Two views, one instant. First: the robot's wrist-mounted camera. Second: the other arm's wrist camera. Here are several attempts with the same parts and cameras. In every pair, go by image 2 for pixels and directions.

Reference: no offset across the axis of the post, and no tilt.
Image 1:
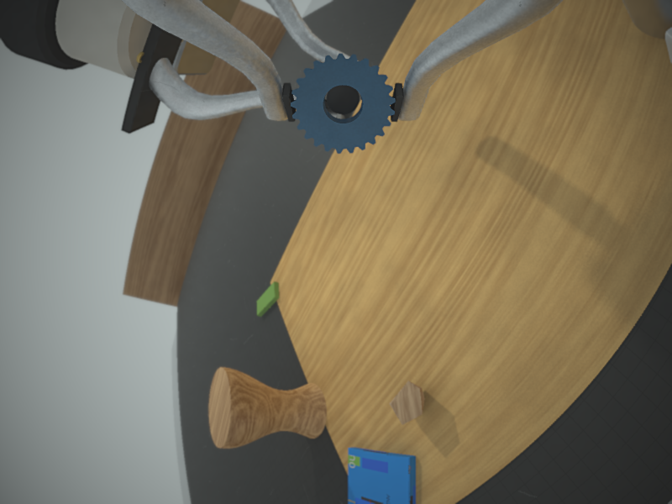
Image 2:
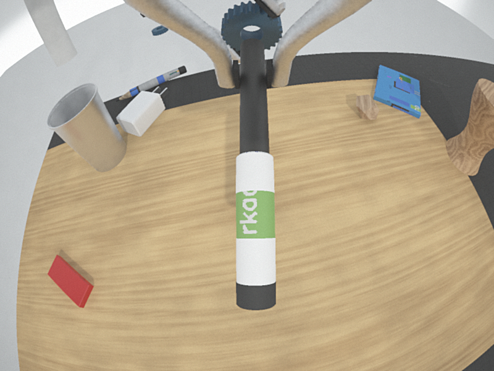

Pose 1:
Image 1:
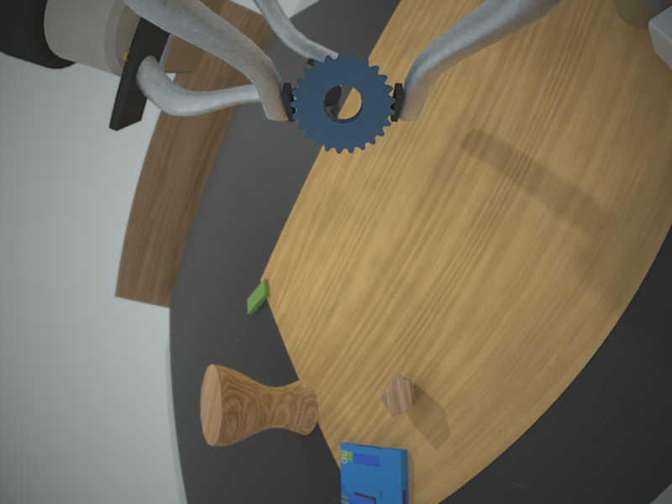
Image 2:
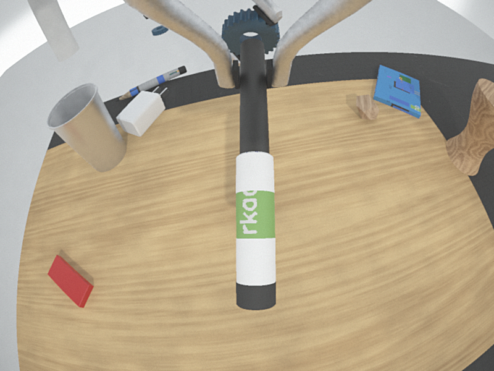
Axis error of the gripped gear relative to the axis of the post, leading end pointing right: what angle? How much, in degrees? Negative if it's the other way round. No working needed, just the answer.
-1

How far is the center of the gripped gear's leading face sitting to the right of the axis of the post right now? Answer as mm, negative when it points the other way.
-0.7

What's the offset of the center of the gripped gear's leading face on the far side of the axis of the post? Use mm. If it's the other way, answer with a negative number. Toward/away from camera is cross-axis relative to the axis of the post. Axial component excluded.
6.4

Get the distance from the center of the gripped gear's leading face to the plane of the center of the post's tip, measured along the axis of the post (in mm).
11.4 mm

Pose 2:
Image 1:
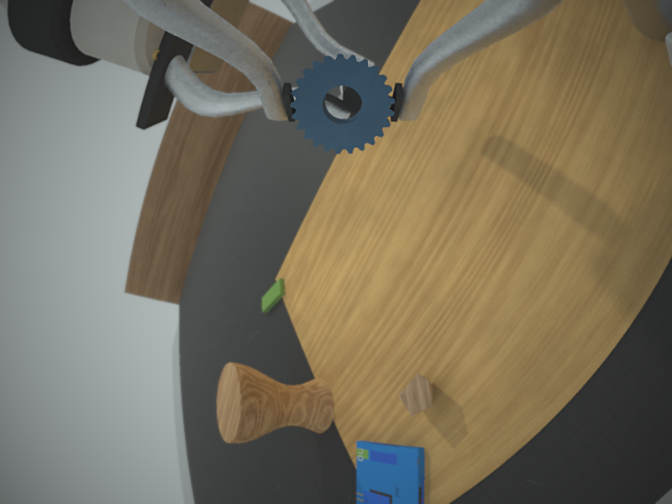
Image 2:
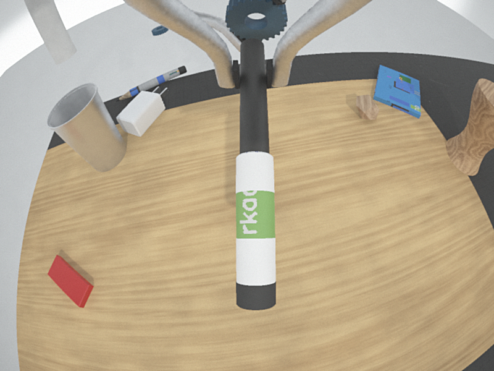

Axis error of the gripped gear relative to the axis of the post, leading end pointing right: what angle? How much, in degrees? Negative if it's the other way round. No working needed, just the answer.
-2

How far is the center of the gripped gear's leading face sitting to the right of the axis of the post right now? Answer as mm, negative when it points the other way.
2.5

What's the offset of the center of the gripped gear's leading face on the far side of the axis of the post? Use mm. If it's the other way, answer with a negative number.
-4.9

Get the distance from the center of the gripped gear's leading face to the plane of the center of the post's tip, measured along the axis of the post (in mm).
13.7 mm

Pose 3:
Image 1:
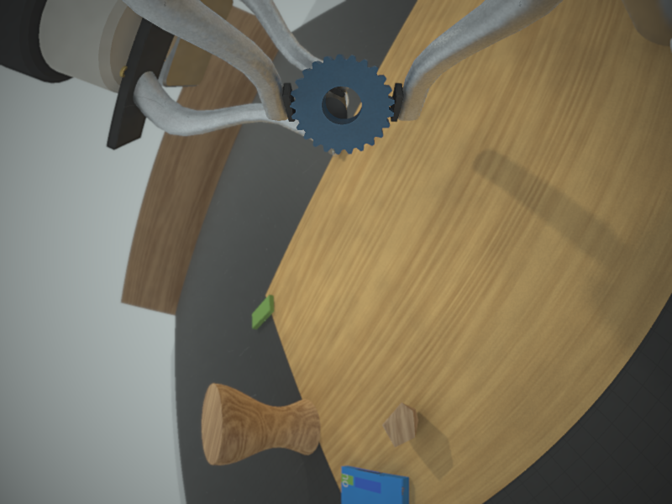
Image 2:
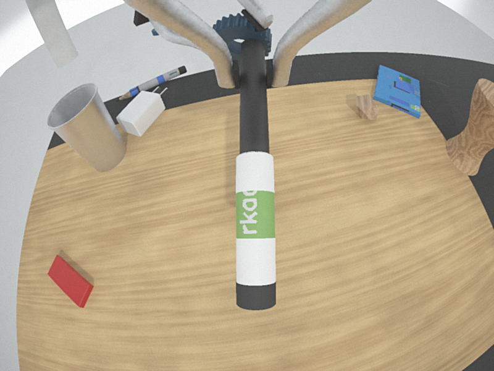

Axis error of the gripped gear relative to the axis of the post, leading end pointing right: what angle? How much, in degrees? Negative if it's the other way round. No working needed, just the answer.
-5

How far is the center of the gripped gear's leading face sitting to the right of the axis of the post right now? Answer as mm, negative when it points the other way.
-6.1

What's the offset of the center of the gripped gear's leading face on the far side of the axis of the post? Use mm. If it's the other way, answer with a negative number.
2.1

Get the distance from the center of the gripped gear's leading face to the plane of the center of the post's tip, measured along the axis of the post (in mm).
1.6 mm
